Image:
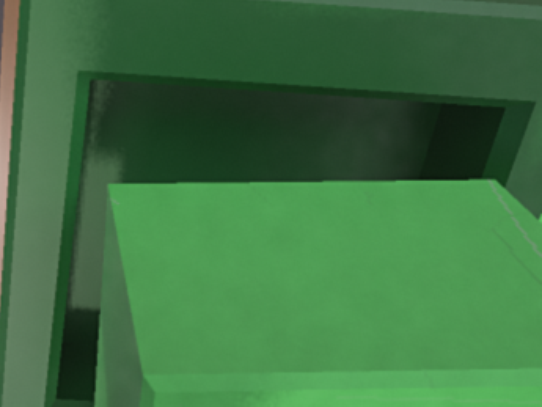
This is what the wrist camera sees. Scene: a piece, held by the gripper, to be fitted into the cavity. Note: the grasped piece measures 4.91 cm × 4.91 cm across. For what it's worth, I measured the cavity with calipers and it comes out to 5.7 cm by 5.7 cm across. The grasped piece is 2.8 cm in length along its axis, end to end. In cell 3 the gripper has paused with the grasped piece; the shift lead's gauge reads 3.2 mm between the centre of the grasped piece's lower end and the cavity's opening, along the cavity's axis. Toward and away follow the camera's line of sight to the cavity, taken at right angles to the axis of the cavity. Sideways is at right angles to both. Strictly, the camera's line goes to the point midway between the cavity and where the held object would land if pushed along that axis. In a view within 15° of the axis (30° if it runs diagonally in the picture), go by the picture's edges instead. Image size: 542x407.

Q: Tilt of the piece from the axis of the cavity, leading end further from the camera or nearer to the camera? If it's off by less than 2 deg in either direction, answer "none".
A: nearer
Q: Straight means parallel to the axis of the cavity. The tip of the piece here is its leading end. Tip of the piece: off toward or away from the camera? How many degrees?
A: Toward, 6°
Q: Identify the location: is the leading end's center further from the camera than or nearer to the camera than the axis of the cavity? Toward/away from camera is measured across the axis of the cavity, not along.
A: further
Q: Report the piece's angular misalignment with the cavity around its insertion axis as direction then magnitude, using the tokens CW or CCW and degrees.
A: CCW 4
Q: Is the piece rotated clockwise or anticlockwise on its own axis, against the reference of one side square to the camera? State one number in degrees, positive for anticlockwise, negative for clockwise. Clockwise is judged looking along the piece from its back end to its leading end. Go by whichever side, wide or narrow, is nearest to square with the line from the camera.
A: -25
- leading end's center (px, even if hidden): (268, 314)
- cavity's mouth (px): (264, 275)
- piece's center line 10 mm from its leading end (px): (296, 379)
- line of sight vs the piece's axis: 53 deg
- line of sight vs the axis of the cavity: 44 deg
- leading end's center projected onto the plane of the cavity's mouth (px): (261, 297)
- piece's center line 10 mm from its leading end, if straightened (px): (296, 373)
